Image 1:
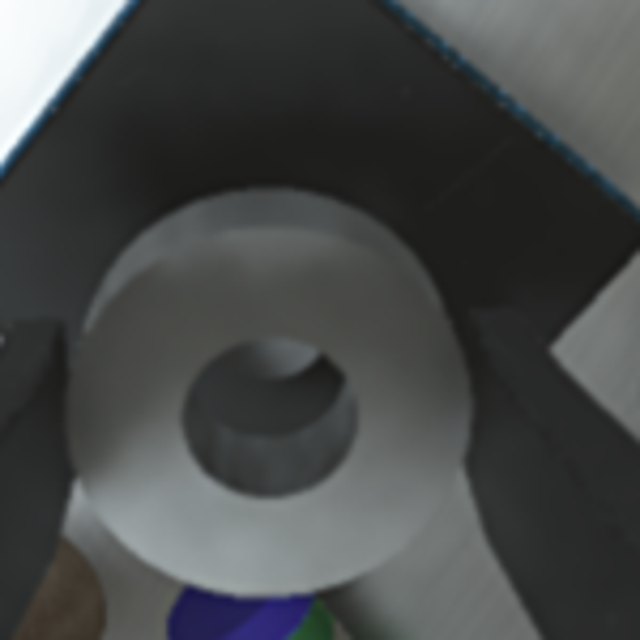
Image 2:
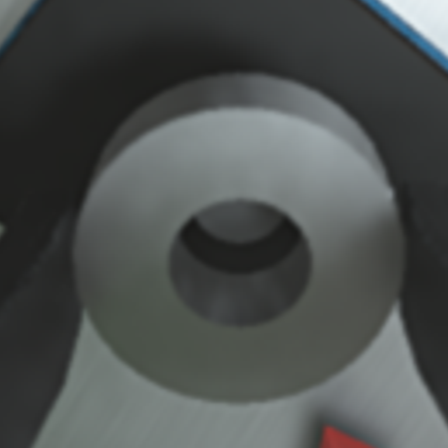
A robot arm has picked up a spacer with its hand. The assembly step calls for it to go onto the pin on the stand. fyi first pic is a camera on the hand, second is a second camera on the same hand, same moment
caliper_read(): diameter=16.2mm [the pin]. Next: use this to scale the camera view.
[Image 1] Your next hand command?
It's lined up and straight, so guide it straight on.
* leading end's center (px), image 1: (268, 365)
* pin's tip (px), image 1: (268, 324)
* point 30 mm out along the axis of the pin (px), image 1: (269, 429)
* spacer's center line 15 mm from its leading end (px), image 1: (270, 417)
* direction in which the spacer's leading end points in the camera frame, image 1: [-0.07, -0.30, 0.95]
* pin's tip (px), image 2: (240, 198)
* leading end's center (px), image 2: (240, 216)
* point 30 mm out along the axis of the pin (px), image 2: (241, 284)
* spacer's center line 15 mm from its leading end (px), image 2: (240, 261)
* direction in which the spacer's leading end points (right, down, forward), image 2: [-0.05, -0.34, 0.94]
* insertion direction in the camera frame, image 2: [-0.06, -0.32, 0.95]
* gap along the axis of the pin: 10 mm
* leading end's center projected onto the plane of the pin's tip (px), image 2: (240, 191)
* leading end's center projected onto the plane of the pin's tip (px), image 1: (267, 333)

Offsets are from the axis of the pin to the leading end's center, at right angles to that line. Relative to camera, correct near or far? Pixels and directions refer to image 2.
Far

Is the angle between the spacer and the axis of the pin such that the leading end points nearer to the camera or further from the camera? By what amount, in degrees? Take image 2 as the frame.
nearer, 1.2 deg
